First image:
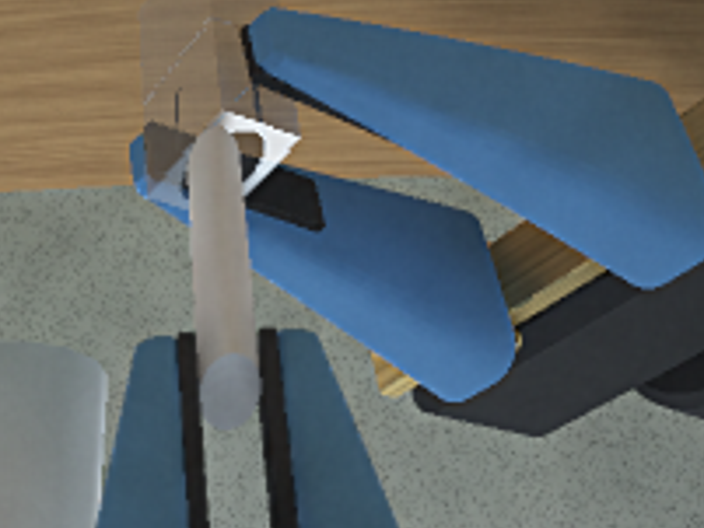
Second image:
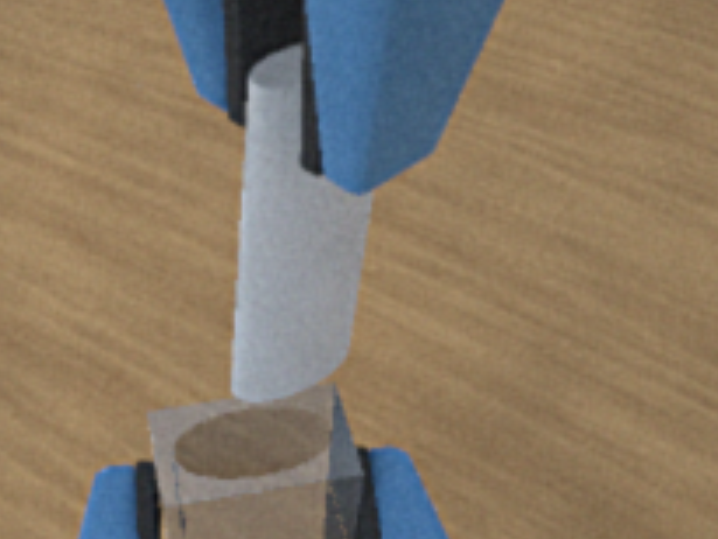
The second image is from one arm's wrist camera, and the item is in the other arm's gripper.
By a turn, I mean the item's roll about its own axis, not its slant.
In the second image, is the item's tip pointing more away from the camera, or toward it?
Away
